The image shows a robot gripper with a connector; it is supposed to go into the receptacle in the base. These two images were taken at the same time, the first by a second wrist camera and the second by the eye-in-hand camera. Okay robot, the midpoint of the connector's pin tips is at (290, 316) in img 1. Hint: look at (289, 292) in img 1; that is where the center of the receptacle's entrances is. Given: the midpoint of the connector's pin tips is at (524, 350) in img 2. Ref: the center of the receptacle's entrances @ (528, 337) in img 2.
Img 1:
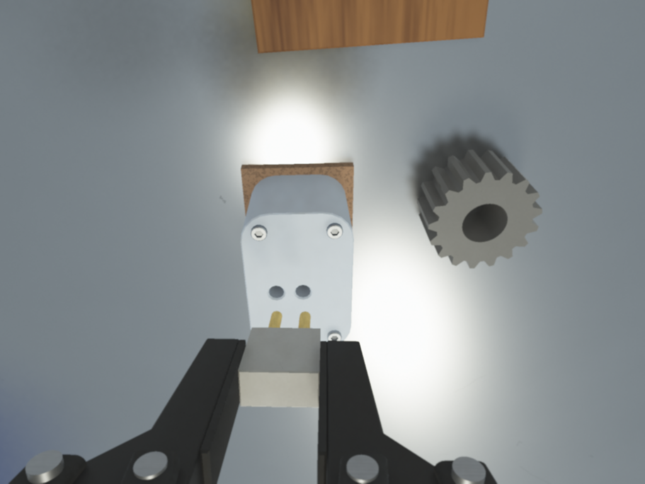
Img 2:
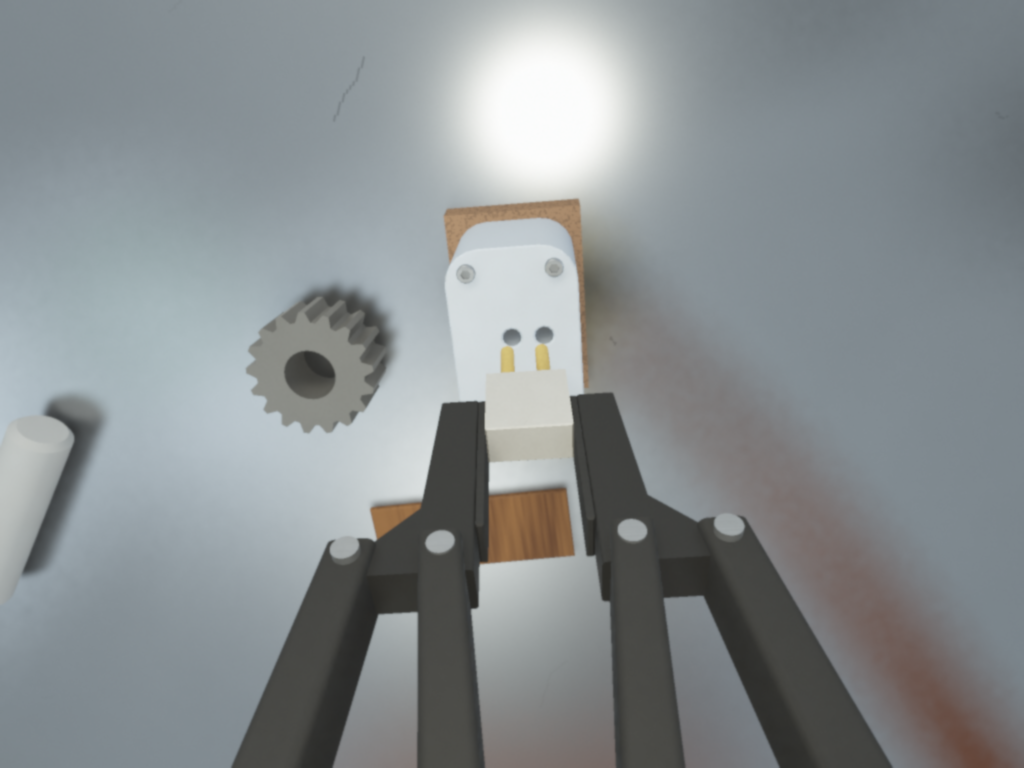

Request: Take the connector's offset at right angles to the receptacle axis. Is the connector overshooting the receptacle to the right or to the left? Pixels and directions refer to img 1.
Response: right

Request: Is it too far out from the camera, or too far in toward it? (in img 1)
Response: Too far out from the camera, 0.7 mm.

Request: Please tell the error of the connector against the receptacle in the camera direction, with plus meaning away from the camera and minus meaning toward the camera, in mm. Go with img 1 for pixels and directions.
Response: +0.7 mm

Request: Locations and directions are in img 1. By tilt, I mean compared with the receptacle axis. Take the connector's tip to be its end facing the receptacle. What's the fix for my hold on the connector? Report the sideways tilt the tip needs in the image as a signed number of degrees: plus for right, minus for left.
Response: -3.2°

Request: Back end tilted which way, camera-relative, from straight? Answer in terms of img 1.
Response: Toward the camera.

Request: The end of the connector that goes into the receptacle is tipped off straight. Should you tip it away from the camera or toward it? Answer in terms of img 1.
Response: toward

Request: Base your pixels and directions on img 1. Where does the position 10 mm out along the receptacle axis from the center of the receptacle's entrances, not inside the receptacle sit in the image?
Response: (288, 313)

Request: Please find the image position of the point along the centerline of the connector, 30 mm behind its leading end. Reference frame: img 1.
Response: (280, 381)

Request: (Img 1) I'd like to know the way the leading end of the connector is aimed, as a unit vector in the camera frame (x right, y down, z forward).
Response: [0.00, -0.30, 0.95]

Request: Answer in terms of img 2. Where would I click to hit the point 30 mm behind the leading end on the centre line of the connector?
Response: (529, 434)

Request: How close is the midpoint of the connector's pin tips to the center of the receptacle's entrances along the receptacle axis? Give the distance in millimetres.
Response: 10.2 mm

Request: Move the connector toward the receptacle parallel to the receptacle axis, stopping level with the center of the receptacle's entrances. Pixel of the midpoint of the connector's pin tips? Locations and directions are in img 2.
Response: (525, 334)

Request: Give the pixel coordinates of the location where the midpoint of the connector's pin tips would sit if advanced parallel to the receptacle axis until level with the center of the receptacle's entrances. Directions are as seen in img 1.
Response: (291, 294)

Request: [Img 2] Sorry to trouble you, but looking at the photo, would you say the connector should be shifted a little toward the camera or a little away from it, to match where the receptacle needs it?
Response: away

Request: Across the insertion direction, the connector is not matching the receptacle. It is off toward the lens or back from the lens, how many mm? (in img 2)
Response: Toward the lens, 0.7 mm.
